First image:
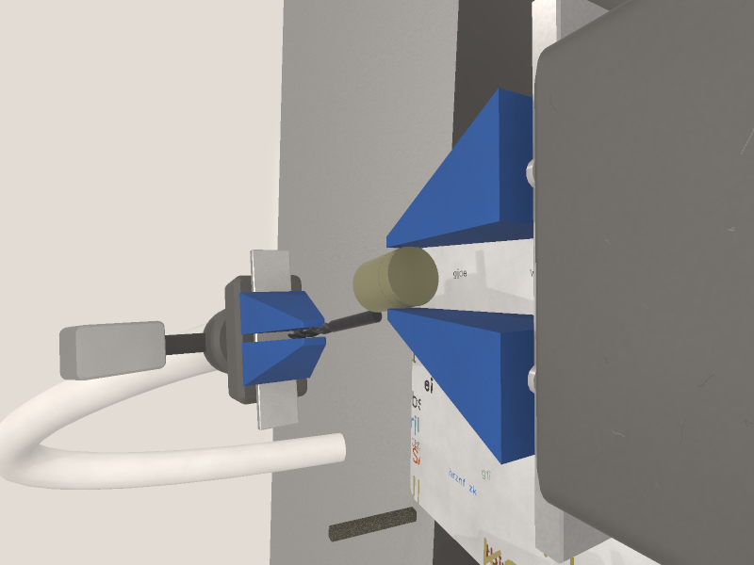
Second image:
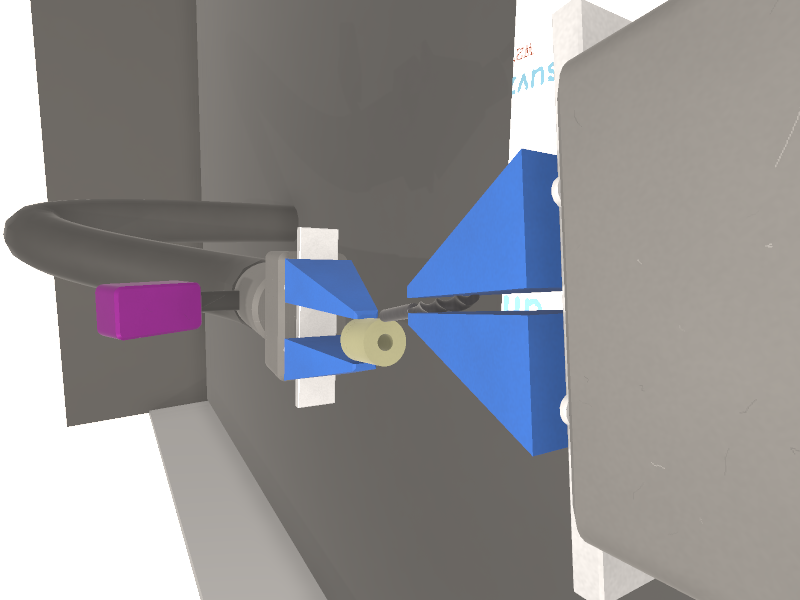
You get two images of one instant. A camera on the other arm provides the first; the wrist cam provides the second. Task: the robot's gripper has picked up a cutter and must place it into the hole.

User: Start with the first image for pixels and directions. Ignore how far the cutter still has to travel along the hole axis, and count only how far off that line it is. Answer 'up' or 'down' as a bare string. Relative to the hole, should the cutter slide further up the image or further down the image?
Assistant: up
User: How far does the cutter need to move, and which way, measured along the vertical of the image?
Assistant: 10 mm toward the top
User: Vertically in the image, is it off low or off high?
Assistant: Low
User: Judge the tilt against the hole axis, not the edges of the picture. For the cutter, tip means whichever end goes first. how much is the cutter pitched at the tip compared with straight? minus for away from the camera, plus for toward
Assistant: -9°
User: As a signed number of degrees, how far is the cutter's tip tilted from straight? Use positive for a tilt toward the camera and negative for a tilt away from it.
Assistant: -9°
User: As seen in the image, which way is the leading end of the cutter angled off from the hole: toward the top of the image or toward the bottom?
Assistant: top
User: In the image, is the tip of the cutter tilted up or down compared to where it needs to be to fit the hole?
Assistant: up
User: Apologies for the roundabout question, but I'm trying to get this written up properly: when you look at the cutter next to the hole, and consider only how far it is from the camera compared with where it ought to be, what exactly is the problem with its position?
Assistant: It's too close to the camera
